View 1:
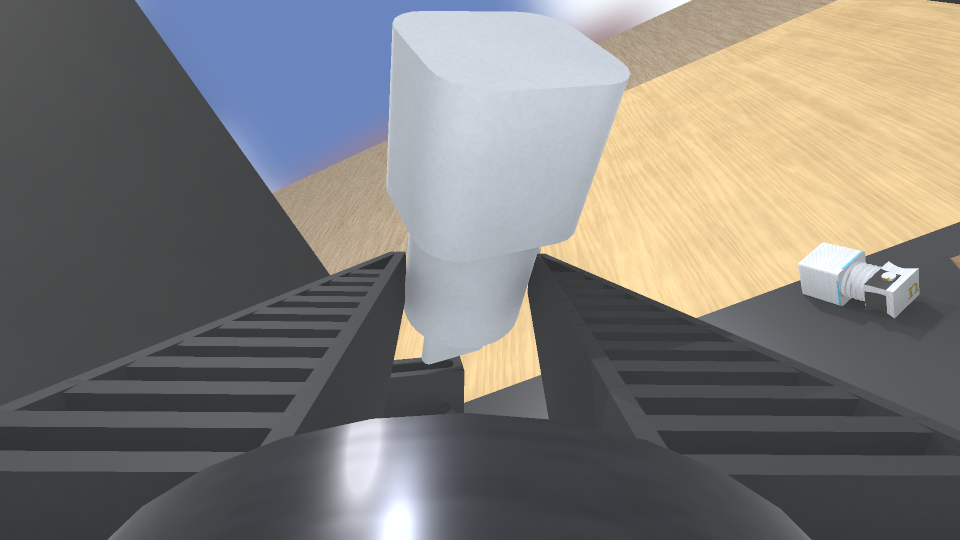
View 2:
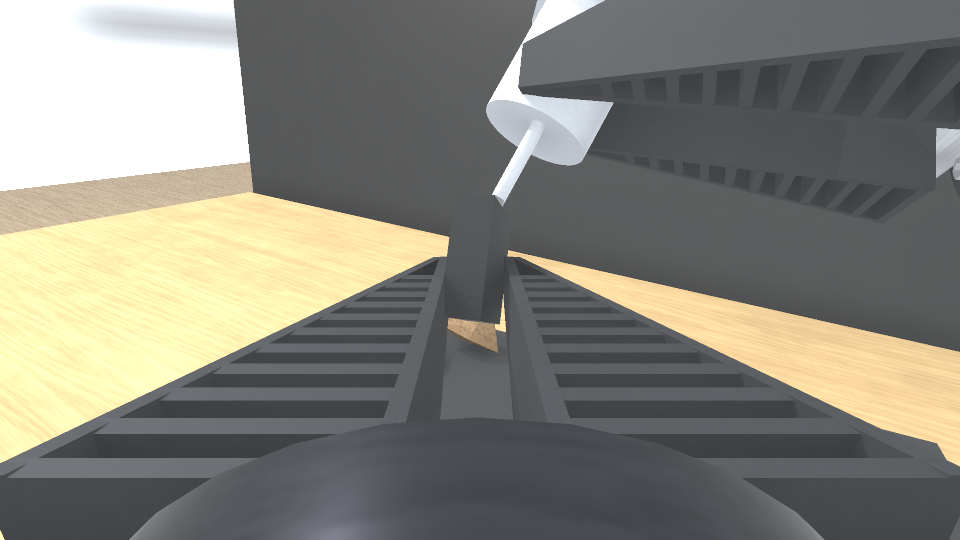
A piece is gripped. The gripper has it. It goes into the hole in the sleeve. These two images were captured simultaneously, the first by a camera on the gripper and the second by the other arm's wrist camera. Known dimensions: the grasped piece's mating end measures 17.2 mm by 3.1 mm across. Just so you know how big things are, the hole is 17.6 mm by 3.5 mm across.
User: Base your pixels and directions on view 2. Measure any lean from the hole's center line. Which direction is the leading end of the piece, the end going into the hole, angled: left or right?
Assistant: left

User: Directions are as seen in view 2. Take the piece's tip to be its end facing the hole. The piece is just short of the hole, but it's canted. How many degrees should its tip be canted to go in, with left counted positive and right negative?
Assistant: -22°

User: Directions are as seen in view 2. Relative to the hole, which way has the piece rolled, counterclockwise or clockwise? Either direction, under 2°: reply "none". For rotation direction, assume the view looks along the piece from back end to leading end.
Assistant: Counterclockwise

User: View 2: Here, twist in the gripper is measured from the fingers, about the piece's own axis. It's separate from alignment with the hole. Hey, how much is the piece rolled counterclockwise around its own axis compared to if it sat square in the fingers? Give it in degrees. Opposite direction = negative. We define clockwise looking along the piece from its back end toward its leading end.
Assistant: +25

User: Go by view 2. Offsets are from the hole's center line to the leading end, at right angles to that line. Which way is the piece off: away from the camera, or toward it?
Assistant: away

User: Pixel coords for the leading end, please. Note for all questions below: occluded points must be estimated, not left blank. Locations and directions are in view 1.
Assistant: [452, 352]

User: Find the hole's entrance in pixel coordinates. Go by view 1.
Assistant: [419, 366]

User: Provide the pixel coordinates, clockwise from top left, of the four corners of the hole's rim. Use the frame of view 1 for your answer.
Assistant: [385, 365], [451, 359], [453, 366], [386, 373]

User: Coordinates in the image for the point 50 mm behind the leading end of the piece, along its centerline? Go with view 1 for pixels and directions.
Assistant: [482, 194]

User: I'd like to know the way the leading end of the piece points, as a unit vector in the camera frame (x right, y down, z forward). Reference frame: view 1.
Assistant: [-0.15, 0.72, 0.68]

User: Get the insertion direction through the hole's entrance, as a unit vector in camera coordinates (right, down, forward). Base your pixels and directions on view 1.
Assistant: [-0.02, 0.92, 0.38]

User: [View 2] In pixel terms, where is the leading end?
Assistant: [495, 204]

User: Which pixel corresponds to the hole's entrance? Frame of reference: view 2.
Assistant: [485, 208]

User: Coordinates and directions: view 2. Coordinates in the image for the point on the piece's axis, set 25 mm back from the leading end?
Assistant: [546, 111]

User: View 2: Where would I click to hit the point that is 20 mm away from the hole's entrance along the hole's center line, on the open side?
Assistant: [496, 118]

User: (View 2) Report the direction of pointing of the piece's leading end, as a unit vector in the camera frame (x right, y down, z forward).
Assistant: [-0.48, 0.87, -0.08]

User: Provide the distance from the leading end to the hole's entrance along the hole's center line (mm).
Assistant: 3.3 mm

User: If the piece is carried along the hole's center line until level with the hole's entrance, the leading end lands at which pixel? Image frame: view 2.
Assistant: [494, 217]

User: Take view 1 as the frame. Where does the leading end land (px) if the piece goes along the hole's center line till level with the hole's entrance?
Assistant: [452, 363]
